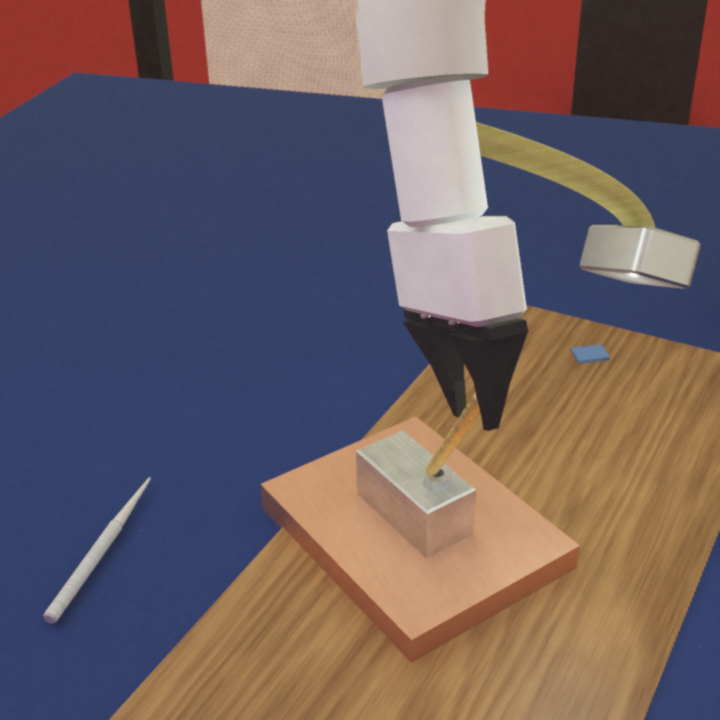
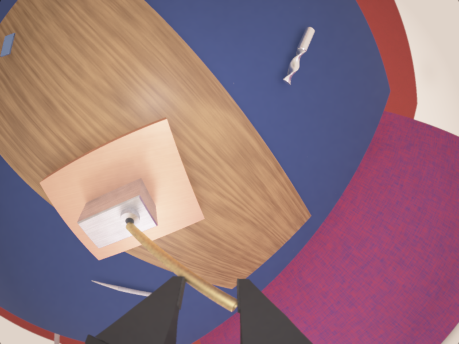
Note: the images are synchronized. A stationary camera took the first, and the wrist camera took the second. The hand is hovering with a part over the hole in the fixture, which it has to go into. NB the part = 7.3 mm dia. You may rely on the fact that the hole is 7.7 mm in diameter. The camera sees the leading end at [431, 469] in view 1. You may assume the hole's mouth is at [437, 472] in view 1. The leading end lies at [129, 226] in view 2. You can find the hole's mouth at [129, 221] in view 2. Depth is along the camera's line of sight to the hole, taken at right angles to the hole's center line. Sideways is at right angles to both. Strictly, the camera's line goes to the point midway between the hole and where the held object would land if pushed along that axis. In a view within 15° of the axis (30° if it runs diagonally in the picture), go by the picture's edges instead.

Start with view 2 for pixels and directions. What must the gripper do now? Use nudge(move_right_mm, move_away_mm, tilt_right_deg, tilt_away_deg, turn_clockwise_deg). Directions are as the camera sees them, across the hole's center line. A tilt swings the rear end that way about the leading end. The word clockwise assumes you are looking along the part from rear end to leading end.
nudge(-0.3, -3.3, -29, 13, 0)
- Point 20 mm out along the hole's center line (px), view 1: [438, 444]
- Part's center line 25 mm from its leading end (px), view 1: [442, 453]
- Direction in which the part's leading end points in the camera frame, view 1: [-0.18, 0.44, 0.88]
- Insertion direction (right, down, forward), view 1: [0.02, 0.84, 0.55]
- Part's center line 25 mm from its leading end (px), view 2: [145, 241]
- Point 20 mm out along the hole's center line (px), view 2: [128, 238]
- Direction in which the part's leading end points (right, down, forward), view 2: [-0.83, -0.23, 0.52]
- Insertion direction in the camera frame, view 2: [-0.40, -0.38, 0.84]
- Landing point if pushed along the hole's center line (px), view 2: [129, 224]
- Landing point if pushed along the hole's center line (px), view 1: [431, 472]
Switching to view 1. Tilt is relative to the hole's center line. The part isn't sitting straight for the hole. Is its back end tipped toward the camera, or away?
Toward
